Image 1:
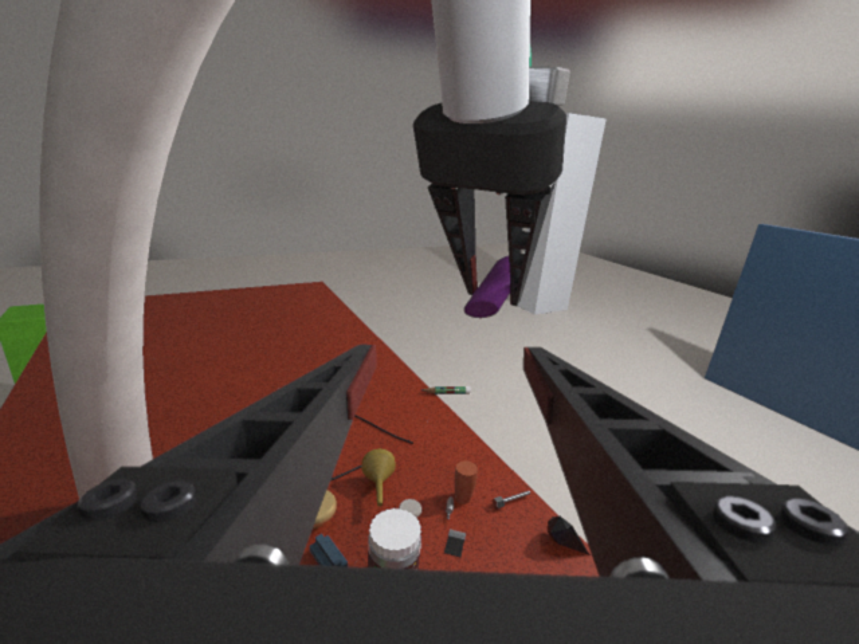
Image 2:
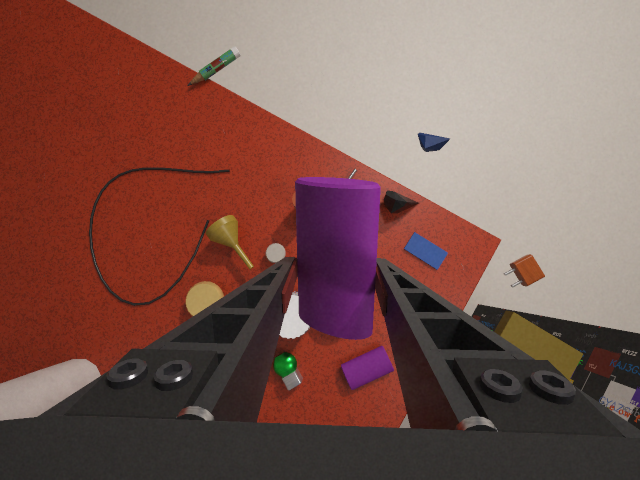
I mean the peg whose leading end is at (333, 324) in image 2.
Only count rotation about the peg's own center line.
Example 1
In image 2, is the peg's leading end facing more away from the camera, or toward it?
away

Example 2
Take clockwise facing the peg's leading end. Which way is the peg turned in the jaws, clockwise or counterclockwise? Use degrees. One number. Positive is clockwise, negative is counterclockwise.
-30.0

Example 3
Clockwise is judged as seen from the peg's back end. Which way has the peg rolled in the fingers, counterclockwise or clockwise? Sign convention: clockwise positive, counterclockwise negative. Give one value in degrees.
+30.0

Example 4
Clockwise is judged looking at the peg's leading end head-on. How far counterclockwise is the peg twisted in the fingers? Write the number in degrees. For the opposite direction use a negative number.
+30.0

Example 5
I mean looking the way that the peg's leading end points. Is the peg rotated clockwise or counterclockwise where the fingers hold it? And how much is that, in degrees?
30.0 degrees clockwise
